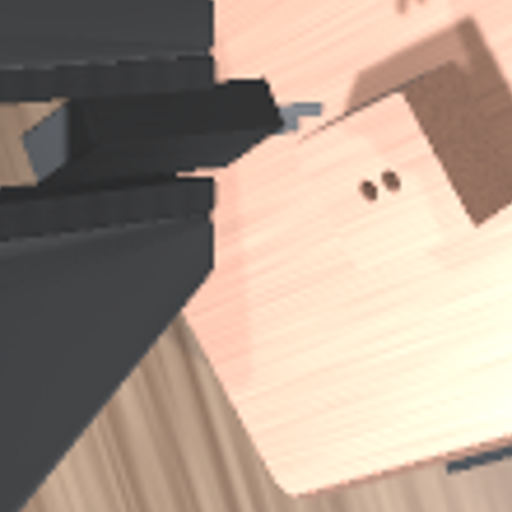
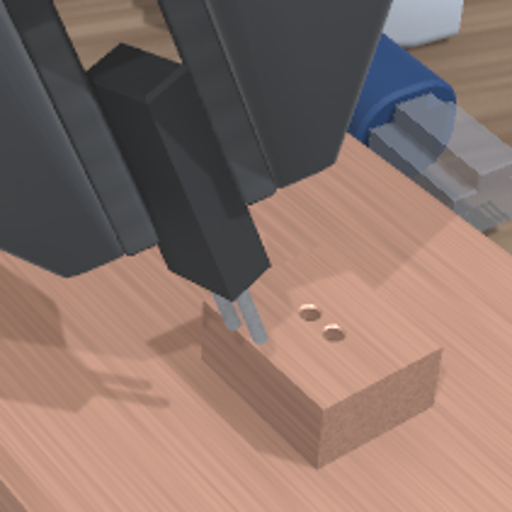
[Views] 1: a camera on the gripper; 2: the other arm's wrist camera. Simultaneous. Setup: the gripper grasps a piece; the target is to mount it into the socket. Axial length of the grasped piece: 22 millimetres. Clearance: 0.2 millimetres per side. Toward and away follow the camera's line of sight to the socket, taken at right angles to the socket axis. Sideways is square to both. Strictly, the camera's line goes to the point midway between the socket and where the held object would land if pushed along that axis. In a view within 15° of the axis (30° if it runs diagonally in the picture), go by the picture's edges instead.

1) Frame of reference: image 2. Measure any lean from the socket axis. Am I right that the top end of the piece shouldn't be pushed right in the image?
No

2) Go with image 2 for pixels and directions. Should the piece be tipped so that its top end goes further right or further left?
right

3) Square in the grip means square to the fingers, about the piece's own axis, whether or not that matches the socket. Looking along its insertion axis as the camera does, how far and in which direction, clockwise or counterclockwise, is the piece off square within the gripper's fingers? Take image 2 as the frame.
It's 29° counterclockwise off square in the fingers.

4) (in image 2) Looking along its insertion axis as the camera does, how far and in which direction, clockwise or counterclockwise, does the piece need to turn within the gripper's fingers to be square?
It needs to turn 29° clockwise in the fingers.

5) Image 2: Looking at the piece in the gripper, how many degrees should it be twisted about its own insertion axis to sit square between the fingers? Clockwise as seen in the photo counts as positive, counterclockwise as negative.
29°

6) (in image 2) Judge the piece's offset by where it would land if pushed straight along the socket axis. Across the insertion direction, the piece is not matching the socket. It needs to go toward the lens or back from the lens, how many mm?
Back from the lens, 4 mm.

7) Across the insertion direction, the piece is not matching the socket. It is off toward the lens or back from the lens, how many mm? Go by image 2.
Toward the lens, 4 mm.

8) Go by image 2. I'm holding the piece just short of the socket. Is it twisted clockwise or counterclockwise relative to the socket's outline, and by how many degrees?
Counterclockwise, 8 degrees.

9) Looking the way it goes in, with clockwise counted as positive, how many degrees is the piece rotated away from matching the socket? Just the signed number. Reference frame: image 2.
-8

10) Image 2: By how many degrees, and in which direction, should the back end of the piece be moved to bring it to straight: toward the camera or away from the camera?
4°, away from the camera

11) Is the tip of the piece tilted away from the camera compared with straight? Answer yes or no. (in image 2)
yes

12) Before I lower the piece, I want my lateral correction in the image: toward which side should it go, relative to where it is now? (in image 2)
The right.
